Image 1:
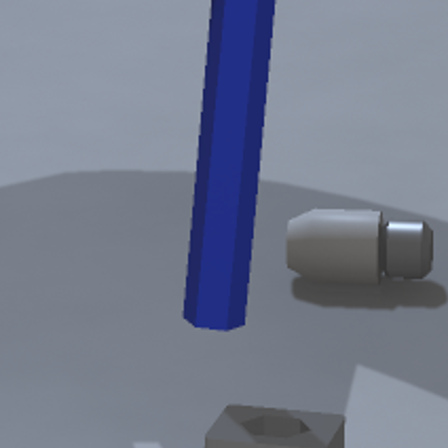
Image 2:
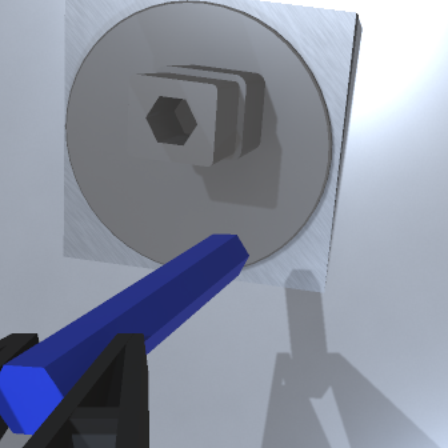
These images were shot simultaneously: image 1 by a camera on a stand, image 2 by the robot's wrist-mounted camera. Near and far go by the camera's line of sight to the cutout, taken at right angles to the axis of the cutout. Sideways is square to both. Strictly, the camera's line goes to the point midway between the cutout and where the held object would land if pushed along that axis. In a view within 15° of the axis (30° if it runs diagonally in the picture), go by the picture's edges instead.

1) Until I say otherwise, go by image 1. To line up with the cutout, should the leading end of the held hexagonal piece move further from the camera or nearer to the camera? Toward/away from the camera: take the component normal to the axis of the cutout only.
nearer
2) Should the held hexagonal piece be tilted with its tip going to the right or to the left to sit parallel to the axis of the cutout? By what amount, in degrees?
right, 5°
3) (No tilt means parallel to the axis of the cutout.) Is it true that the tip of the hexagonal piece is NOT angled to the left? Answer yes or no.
no
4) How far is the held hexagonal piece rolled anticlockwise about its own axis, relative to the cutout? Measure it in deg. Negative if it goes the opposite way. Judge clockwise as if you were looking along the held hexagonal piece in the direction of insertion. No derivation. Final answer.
7
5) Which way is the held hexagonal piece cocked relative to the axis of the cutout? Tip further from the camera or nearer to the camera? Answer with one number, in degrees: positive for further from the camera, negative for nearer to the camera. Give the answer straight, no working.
1
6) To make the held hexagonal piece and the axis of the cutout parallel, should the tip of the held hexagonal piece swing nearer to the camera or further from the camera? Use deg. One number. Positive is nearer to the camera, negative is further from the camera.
1
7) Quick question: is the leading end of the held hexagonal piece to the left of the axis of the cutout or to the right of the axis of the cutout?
left
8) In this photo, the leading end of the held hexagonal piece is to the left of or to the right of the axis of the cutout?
left
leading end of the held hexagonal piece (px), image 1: (213, 321)
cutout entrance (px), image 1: (275, 426)
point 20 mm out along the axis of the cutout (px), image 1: (276, 329)
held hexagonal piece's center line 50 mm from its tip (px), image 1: (235, 90)
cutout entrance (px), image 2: (171, 121)
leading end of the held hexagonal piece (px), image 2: (226, 254)
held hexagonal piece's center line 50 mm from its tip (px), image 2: (145, 314)
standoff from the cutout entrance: 11 mm
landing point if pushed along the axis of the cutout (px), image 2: (235, 244)
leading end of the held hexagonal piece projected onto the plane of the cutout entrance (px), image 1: (213, 370)
